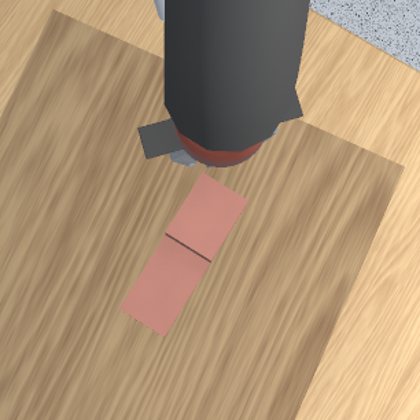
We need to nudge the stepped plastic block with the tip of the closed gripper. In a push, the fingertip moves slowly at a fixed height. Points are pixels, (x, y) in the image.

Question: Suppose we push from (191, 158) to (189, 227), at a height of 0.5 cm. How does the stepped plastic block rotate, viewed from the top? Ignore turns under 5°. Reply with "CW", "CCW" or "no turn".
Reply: CW
